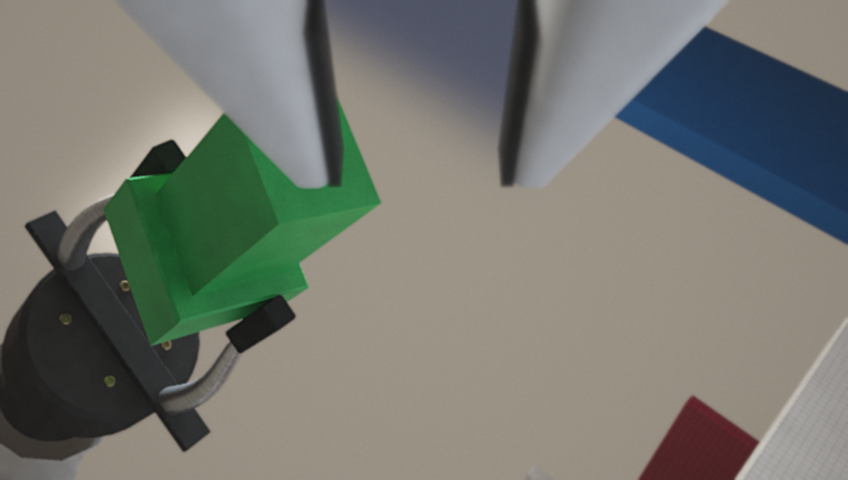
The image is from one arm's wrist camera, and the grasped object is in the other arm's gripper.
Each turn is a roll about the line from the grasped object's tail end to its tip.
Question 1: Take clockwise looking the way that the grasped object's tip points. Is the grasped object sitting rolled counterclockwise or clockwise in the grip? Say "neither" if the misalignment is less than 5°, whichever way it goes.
Counterclockwise
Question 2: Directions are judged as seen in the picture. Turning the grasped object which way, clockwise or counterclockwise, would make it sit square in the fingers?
Counterclockwise
